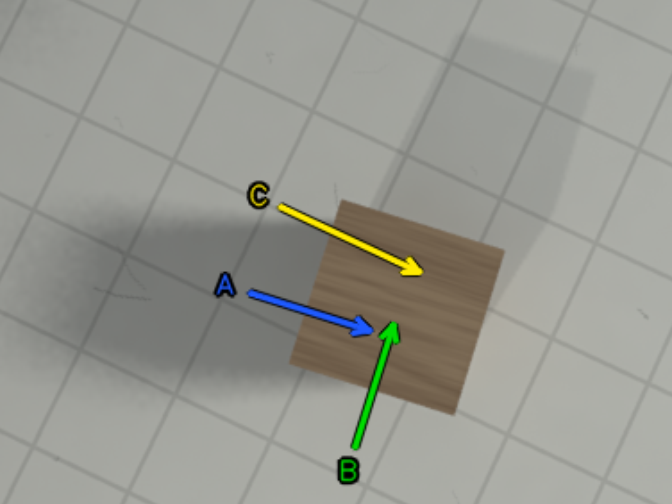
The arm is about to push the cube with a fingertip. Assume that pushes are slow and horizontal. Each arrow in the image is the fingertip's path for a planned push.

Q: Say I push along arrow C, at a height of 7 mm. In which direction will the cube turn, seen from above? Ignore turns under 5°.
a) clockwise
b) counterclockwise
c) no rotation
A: a
